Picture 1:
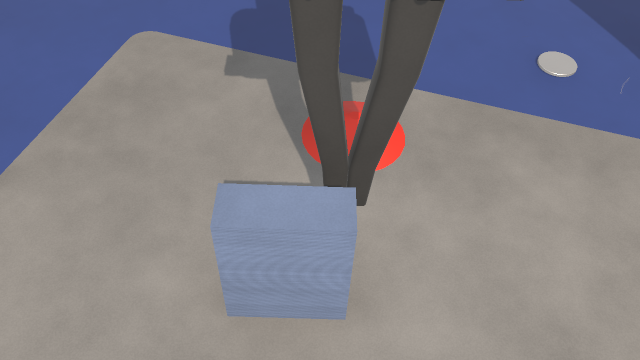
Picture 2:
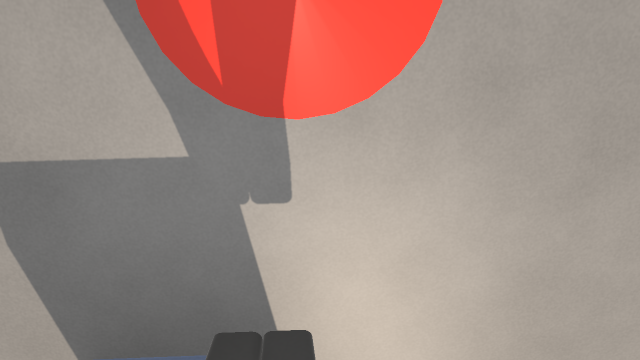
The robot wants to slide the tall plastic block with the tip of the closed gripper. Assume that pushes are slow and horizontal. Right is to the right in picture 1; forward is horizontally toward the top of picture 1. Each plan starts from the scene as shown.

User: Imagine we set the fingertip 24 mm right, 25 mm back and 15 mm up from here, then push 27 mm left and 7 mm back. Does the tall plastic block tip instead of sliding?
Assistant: No

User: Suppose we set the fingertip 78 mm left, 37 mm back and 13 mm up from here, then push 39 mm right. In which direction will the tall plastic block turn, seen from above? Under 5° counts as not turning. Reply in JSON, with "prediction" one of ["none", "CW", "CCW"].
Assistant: {"prediction": "none"}

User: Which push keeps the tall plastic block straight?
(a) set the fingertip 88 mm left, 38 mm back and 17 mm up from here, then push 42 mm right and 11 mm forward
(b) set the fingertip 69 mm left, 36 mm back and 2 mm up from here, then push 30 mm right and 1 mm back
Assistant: (b)
